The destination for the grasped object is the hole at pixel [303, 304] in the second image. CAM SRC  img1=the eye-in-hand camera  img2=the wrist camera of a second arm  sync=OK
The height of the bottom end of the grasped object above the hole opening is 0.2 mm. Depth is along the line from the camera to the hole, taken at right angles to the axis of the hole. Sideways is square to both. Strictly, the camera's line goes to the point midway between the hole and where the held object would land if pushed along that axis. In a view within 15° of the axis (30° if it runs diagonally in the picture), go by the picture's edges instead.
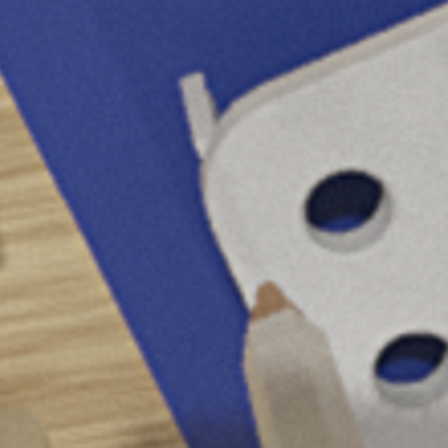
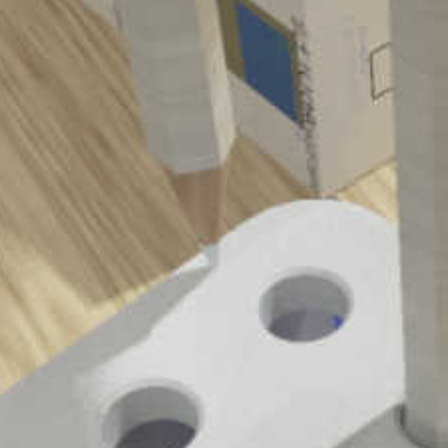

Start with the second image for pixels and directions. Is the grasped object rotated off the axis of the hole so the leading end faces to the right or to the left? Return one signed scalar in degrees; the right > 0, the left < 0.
0
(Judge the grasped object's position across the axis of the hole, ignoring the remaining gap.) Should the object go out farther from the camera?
No
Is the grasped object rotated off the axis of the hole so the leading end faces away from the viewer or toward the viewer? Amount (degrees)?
0 degrees
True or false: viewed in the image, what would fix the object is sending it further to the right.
True
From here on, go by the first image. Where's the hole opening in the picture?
(348, 214)
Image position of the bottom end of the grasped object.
(263, 276)
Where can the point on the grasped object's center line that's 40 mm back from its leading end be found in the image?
(308, 433)
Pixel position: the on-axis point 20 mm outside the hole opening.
(377, 280)
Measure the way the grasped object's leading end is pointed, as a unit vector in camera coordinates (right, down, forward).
[-0.02, -0.39, 0.92]
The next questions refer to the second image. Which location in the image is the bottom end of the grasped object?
(213, 265)
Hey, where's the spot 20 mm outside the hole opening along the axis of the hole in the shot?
(288, 185)
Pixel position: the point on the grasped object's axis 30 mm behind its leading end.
(180, 77)
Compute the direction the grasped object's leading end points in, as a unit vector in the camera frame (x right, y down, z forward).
[-0.01, 0.61, 0.79]
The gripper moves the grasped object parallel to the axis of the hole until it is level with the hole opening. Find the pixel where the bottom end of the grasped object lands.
(214, 266)
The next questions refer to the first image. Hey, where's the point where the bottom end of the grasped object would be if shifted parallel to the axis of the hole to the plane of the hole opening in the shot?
(263, 275)
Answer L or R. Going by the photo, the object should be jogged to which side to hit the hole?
R
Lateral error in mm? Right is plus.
-12.6 mm
